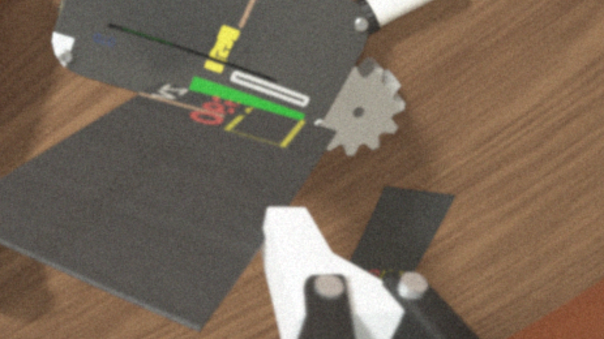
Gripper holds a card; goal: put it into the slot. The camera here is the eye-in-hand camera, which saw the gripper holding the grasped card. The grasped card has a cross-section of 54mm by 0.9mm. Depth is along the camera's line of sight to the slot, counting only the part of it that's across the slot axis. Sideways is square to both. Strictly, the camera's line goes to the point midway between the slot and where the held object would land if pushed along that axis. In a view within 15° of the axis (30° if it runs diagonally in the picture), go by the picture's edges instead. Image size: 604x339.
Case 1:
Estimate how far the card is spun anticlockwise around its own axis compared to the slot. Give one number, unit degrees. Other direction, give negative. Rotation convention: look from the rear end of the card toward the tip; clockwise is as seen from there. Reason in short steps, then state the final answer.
Across its tip, its midline runs from [164, 83] to [332, 130]
Matched to the slot, that would run from [169, 59] to [321, 155]
So it's rolled about 18° anticlockwise
Answer: +18

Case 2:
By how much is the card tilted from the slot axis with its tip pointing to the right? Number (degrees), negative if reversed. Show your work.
Tip at [244, 105]
50 mm back along its center line: [158, 179]
If it were straight, that would be at [283, 220]
The difference has a component of 108.2 px to the left
At about 4.73 px/mm, that's 108.2 / 4.73 = 22.9 mm
Its rear end leans asin(22.9 / 50) = 27° that way, so its tip points to the right
Answer: +27

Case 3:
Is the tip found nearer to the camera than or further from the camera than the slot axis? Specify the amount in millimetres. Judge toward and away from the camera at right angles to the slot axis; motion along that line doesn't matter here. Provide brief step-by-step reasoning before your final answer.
Tip at [244, 105], slot at [196, 53]
Gap along the axis ≈ 17.1 mm
Pushed straight in, it lands at [234, 78]
Its miss has a component of 34.4 px further from the camera
Scale that way ≈ 2.99 px/mm
Offset = 34.4 / 2.99 = 11.5 mm
Answer: Further, 11.5 mm

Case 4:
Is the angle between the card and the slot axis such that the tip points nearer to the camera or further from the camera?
Further

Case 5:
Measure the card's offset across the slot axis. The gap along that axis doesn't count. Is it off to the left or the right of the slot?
right

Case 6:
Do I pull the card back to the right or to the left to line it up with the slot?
left

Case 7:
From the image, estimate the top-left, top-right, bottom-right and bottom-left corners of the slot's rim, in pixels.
[112, 24], [275, 79], [273, 83], [110, 28]

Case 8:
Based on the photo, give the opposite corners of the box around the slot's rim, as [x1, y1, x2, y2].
[110, 24, 275, 83]
